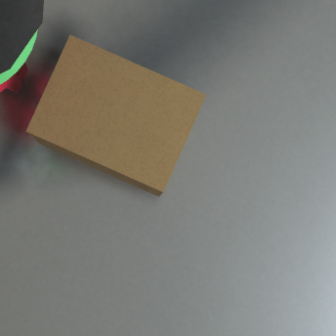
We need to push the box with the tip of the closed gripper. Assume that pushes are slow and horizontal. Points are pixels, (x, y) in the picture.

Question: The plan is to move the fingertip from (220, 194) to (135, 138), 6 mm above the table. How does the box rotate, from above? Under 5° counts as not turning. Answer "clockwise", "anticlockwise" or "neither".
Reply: neither
